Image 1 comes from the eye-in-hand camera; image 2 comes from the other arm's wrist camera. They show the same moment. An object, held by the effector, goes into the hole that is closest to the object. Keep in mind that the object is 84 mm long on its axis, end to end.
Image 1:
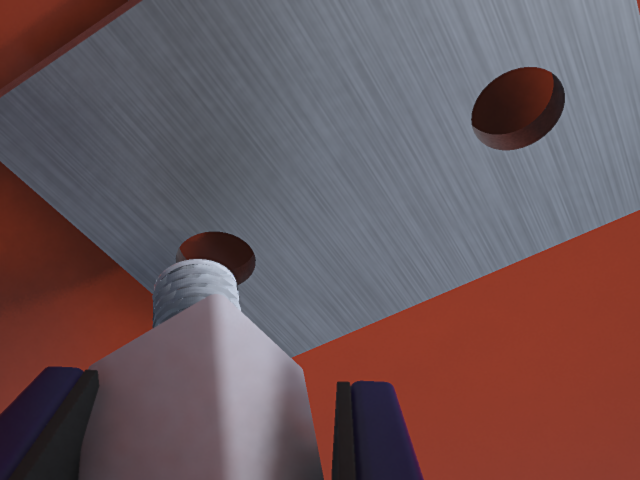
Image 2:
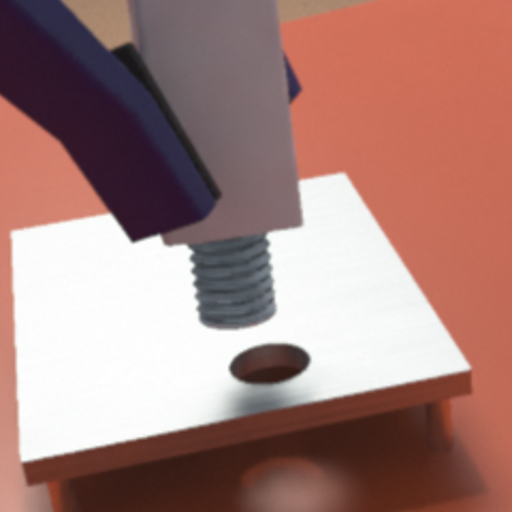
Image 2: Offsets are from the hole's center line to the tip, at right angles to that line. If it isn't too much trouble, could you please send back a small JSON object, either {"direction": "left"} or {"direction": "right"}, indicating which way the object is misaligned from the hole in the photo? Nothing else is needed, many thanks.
{"direction": "left"}

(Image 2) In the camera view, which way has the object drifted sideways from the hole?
To the left

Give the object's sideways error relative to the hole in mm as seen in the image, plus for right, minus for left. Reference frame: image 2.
-5 mm

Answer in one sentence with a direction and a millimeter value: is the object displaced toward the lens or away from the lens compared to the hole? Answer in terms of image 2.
It is displaced 1 mm toward the lens.

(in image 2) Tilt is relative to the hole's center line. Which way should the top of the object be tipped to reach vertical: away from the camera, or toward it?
toward

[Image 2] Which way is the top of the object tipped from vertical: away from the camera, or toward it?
away

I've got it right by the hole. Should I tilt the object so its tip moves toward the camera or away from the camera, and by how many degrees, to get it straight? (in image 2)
Tip away from the camera, 7°
